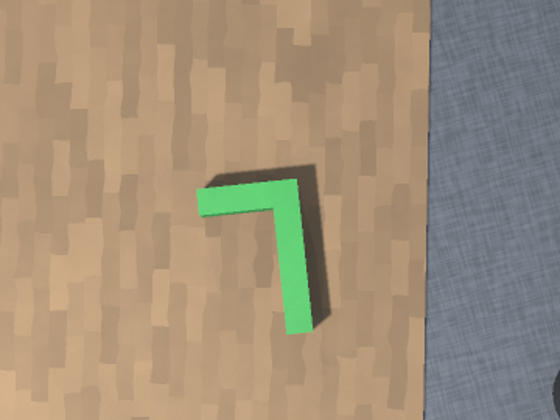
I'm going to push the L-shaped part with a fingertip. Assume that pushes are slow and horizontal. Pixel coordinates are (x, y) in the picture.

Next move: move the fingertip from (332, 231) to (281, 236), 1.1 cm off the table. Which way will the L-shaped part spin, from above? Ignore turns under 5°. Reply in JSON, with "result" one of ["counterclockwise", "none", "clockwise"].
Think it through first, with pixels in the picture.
In the picture, it goes mostly left.
The center of mass is at (273, 238).
The push's line passes through the center of mass.
Pushing left, through the center of mass, slides it with almost no turn.
Answer: {"result": "none"}
